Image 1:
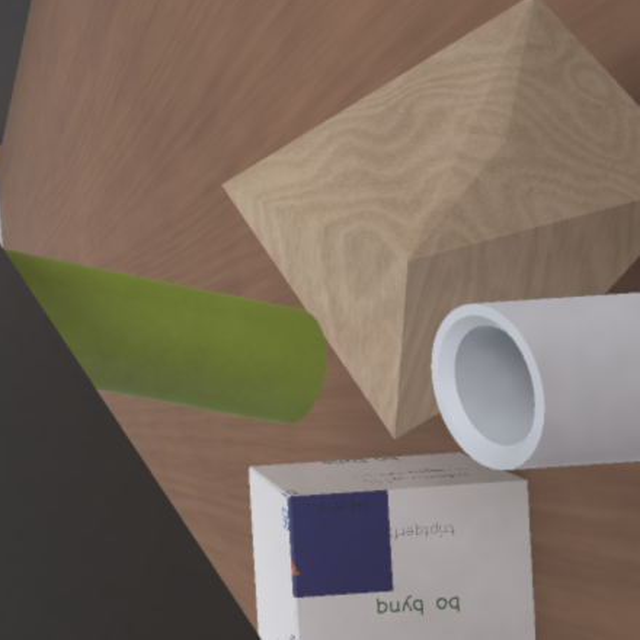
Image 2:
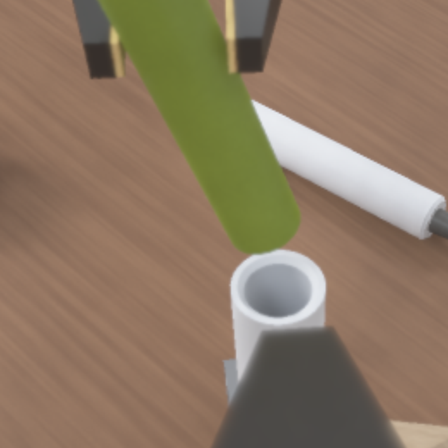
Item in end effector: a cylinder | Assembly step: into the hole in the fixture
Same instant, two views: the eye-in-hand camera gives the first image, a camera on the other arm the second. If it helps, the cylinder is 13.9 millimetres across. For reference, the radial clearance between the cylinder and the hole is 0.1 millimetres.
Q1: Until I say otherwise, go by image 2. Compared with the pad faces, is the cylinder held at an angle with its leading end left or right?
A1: right
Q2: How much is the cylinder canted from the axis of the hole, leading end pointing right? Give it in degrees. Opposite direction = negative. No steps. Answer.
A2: 16
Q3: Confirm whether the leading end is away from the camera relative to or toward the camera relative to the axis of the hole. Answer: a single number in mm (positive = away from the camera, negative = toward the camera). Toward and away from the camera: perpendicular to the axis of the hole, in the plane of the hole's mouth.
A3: -3
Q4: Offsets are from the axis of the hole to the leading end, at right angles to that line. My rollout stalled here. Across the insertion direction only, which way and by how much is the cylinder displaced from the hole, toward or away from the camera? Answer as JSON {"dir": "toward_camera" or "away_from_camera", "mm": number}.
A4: {"dir": "toward_camera", "mm": 3}
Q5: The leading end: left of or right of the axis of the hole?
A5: left
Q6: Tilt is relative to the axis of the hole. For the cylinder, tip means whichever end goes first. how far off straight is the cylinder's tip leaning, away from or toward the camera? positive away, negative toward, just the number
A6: +2°
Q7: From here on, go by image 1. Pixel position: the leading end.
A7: [290, 366]
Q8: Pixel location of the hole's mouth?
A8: [482, 385]
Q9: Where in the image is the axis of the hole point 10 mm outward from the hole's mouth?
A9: [398, 391]
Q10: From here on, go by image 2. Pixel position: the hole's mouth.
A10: [278, 286]
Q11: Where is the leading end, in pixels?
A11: [264, 224]
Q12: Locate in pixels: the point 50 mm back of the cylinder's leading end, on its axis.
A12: [157, 7]
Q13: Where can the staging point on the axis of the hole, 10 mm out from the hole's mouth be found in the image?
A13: [277, 254]
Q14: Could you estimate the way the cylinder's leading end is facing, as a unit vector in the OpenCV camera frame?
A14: [0.27, 0.49, 0.83]
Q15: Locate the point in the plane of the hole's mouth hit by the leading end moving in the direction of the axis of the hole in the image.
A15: [267, 298]
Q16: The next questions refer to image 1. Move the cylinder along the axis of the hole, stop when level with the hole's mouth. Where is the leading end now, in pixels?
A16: [472, 354]
